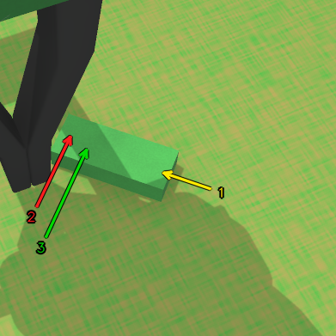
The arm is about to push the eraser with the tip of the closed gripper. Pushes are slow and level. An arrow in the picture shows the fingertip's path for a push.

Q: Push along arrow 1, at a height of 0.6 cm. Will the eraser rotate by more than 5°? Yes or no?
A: No

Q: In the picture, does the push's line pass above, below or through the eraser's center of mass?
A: Through it

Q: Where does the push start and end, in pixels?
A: From [210, 188] to [163, 172]
